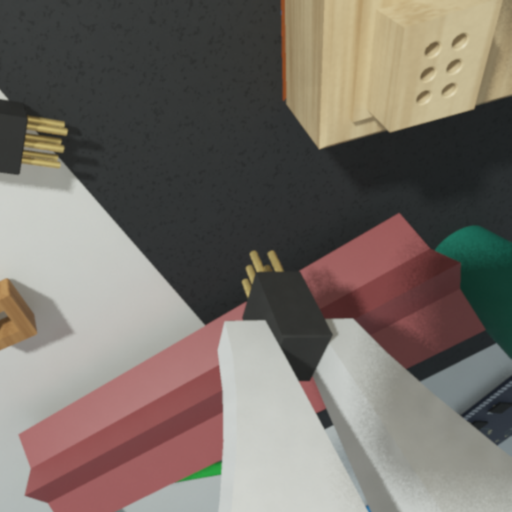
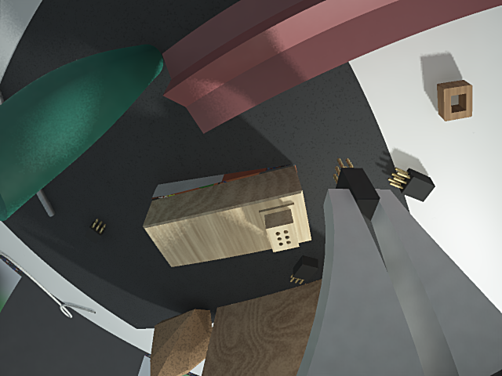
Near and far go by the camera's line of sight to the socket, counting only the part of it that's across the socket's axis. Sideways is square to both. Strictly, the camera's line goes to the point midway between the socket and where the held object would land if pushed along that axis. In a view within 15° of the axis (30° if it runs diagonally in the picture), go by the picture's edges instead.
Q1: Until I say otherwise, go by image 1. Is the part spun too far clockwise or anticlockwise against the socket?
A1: clockwise

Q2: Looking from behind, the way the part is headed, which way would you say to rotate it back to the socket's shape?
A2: Counterclockwise.

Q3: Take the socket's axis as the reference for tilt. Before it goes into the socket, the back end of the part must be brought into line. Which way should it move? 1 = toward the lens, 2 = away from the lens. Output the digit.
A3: 2

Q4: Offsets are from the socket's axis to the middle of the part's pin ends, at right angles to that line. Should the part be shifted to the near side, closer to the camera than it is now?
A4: Yes

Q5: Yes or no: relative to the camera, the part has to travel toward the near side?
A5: Yes

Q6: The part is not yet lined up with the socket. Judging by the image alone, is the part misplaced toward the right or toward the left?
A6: Toward the left

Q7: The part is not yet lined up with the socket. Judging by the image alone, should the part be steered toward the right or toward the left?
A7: Toward the right

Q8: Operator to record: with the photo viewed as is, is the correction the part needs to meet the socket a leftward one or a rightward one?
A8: Rightward
